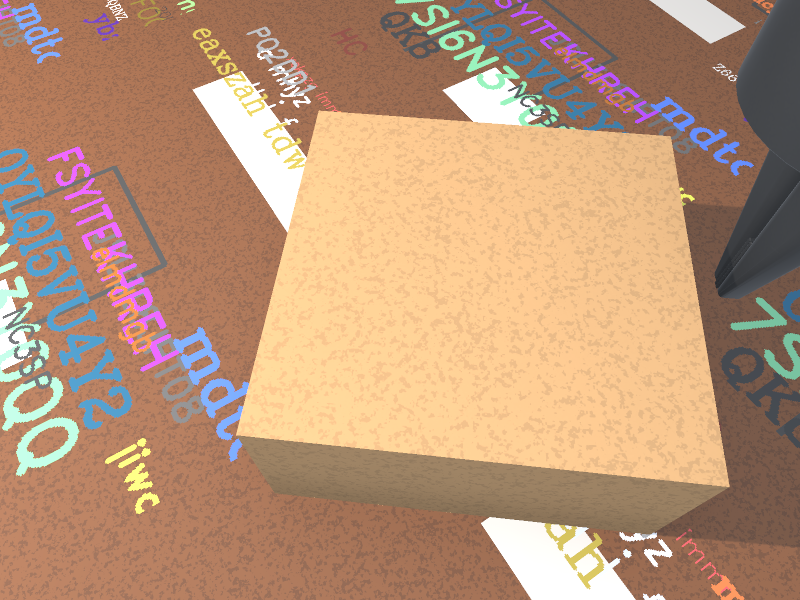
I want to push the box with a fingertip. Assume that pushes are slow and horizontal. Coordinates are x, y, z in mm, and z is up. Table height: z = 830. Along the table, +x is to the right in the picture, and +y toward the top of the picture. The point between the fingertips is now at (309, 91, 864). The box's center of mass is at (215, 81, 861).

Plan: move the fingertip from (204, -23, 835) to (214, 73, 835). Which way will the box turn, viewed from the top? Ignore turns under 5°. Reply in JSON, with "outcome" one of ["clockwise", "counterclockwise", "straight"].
{"outcome": "straight"}
